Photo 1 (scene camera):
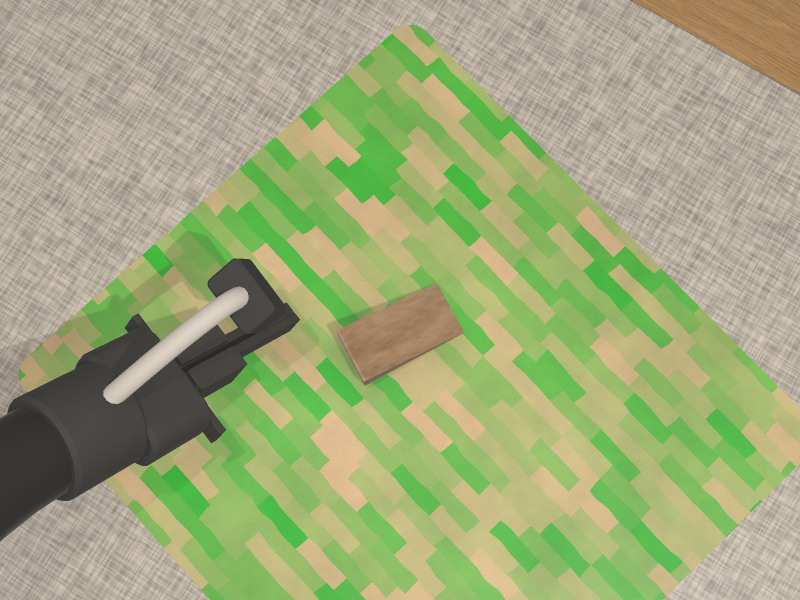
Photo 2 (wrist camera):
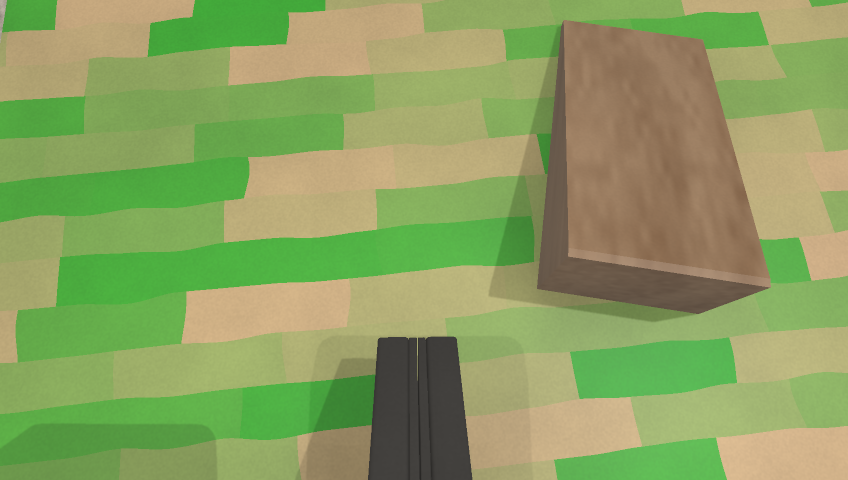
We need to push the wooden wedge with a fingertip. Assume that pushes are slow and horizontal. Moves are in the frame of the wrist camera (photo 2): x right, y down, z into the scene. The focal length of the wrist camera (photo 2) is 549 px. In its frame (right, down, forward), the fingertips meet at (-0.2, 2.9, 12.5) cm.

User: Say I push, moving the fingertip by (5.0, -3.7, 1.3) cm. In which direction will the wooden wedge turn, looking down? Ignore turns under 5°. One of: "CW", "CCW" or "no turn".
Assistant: CCW

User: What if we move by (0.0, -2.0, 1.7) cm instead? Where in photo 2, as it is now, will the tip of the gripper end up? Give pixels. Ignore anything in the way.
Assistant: (418, 273)
